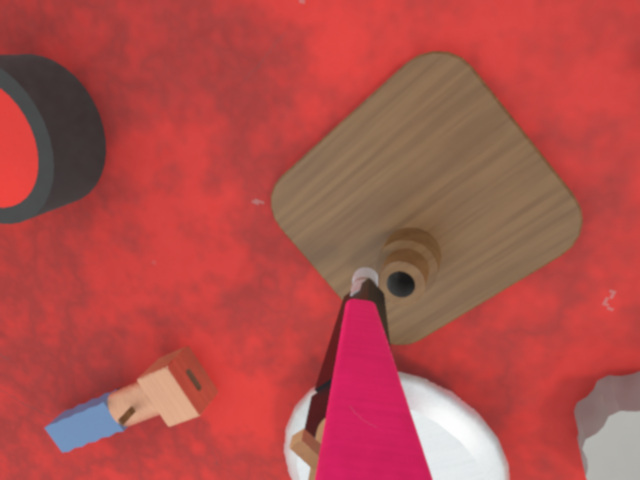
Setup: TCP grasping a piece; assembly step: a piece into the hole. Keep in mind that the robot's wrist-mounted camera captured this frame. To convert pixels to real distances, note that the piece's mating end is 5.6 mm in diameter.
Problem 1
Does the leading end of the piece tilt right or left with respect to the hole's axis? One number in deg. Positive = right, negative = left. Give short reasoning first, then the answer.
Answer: Leading end at (365, 278)
10 mm back along its center line: (363, 300)
If it were straight, that would be at (355, 297)
The difference has a component of 8.4 px right
At about 4.9 px/mm, that's 8.4 / 4.9 = 1.7 mm
Its rear end leans asin(1.7 / 10) = 10° that way, so its leading end points left
So: -10
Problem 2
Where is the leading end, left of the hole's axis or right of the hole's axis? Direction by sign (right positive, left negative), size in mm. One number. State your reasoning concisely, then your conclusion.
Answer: Leading end at (365, 278), hole at (400, 284)
Gap along the axis ≈ 1.7 mm
Pushed straight in, it lands at (367, 275)
Its miss has a component of 34.3 px left
Scale that way ≈ 4.51 px/mm
Offset = 34.3 / 4.51 = 7.6 mm
So: -7.6
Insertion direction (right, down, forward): [0.29, -0.34, 0.90]
